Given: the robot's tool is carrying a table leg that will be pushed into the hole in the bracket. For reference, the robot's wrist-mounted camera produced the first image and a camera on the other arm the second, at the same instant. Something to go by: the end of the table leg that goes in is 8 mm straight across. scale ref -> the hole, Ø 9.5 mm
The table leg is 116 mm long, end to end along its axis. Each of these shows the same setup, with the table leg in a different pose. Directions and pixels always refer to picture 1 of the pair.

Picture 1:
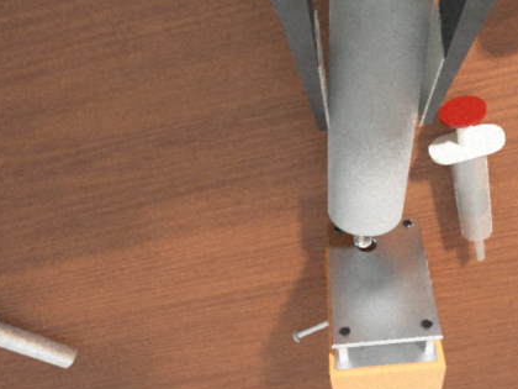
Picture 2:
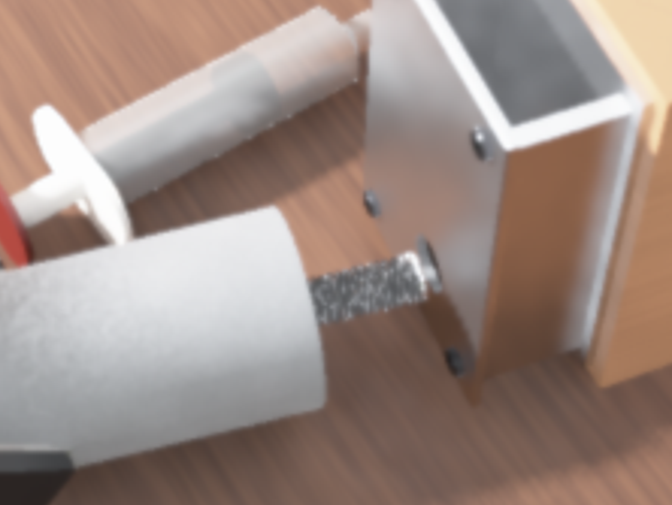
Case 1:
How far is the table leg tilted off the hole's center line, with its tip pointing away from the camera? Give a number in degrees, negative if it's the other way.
0

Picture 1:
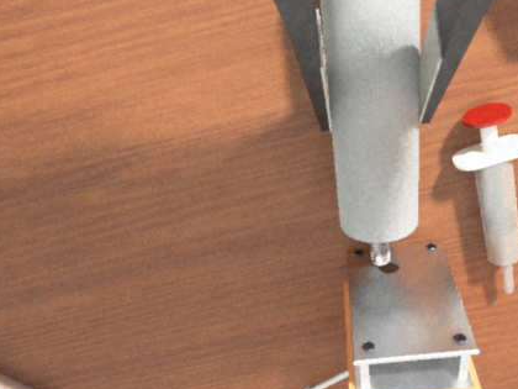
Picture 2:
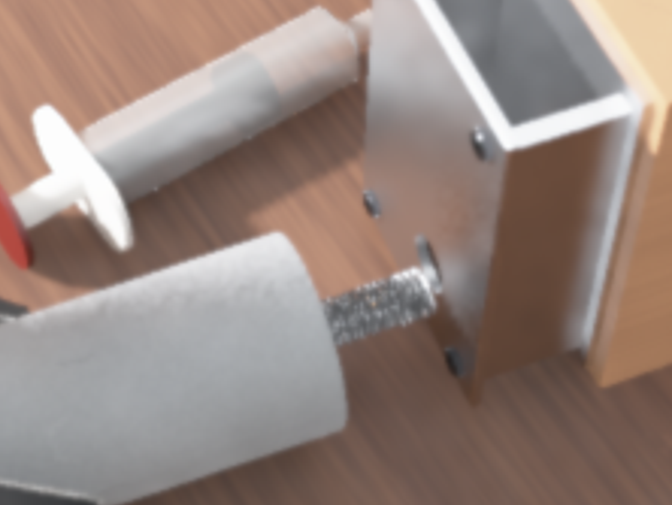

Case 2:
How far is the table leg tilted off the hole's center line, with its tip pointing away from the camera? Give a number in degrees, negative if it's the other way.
0

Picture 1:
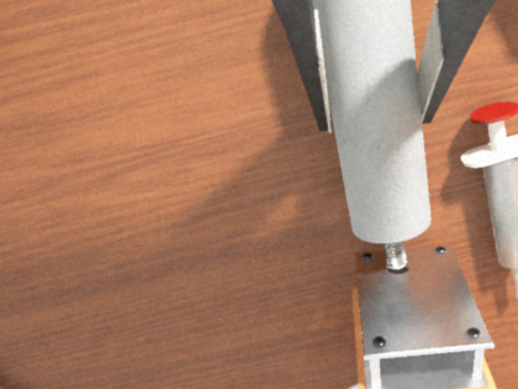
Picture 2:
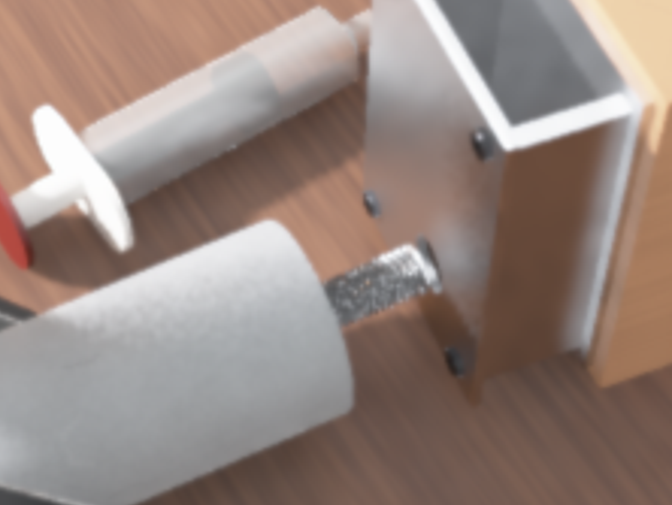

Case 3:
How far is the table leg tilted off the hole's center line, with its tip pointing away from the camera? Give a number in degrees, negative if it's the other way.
1

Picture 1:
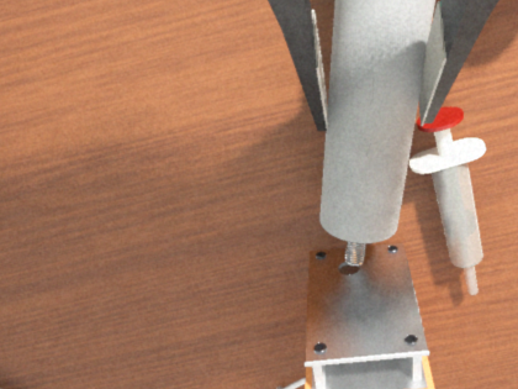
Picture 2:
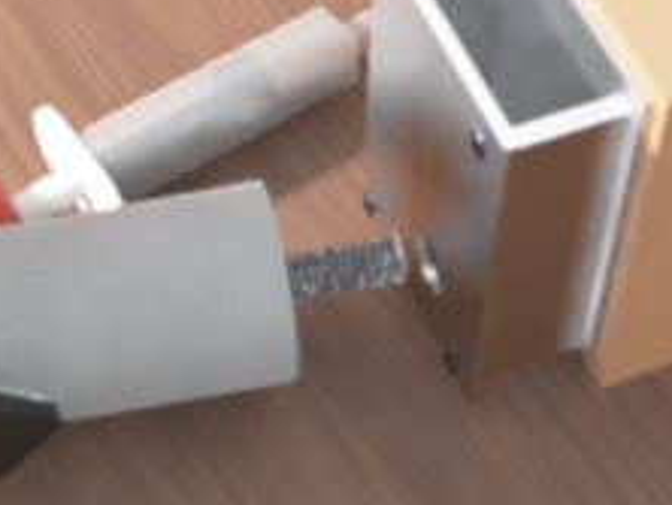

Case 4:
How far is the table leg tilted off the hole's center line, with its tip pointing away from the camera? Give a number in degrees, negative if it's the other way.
0
